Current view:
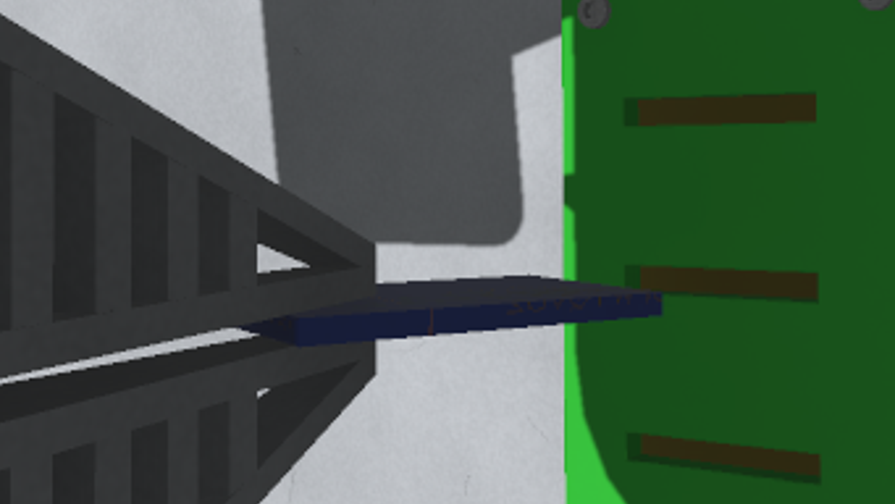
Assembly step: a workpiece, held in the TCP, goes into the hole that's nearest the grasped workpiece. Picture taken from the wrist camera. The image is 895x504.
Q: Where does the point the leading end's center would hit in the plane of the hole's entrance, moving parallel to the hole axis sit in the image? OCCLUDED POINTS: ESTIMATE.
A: (702, 273)
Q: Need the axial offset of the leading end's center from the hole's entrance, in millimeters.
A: 19.6 mm
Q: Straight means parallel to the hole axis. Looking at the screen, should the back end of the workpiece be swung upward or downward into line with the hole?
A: downward
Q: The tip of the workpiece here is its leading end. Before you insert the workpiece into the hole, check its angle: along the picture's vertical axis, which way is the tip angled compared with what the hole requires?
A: Down
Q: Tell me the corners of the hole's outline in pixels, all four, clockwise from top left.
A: (624, 265), (817, 273), (817, 302), (624, 292)
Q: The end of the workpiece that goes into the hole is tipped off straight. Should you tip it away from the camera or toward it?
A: away
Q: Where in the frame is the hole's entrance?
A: (716, 283)
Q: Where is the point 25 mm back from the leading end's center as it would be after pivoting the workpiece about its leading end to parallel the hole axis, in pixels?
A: (394, 330)
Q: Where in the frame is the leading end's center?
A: (592, 293)
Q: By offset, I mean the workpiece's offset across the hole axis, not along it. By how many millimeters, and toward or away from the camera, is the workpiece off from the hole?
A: 1.6 mm away from the camera.
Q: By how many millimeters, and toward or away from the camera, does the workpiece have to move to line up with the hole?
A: 1.6 mm toward the camera.
